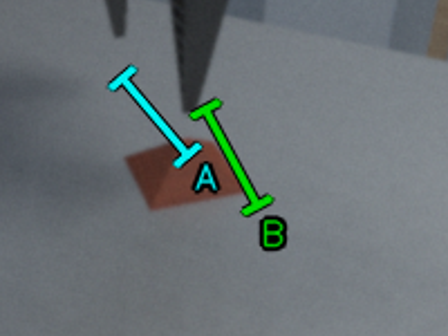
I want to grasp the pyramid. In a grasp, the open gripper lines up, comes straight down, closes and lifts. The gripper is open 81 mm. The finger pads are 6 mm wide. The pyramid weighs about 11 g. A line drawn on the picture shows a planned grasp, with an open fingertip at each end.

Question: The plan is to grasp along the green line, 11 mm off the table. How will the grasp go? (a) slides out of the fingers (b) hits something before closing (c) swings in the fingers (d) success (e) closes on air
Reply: e
